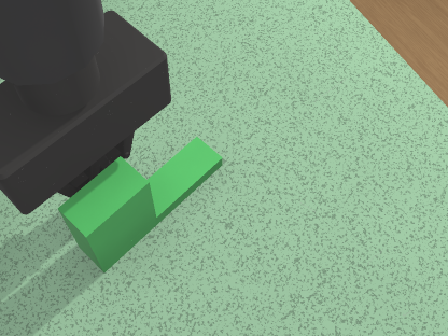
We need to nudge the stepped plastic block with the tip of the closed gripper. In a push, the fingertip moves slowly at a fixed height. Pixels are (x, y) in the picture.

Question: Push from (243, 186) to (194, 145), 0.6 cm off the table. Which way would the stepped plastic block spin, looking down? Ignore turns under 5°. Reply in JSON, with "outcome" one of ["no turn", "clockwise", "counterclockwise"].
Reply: {"outcome": "counterclockwise"}
